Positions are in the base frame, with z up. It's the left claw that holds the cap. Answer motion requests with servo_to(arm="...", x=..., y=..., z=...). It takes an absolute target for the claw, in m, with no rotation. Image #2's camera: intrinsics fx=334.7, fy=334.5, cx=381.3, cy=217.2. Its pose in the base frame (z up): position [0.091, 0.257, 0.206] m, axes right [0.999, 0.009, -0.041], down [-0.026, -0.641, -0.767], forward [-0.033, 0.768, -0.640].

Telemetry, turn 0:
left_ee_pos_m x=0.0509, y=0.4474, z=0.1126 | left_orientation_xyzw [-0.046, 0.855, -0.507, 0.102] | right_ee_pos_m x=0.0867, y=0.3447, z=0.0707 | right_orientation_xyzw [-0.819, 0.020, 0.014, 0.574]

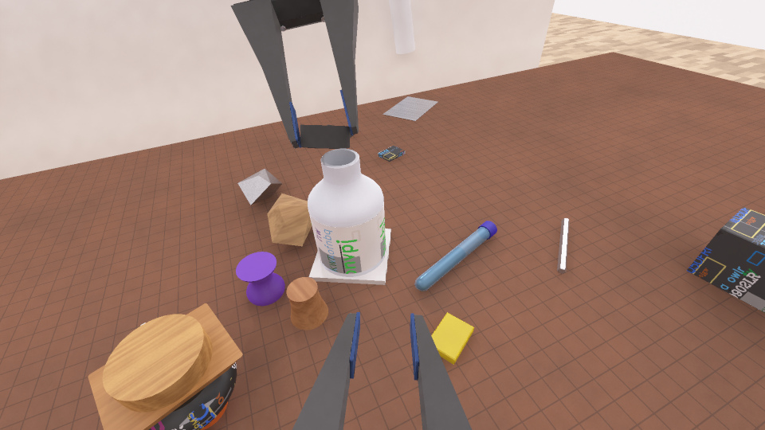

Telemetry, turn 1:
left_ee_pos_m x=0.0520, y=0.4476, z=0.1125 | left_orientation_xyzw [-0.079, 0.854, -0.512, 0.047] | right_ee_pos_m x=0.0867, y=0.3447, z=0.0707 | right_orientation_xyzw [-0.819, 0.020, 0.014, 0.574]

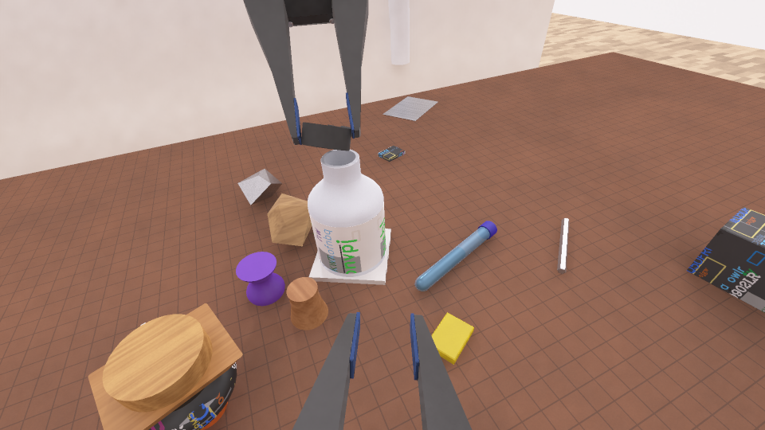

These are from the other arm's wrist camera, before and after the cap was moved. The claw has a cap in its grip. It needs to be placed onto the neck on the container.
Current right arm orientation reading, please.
[-0.819, 0.020, 0.014, 0.574]
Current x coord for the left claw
0.0520
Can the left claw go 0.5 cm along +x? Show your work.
Now at x=0.0520, y=0.4476, z=0.1125
Move by x=0.0050, y=0.0000, z=0.0000
x: 0.0520 + 0.0050 = 0.0570
y: 0.4476 + 0.0000 = 0.4476
z: 0.1125 + 0.0000 = 0.1125
Final answer: servo_to(arm="left", x=0.0570, y=0.4476, z=0.1125)
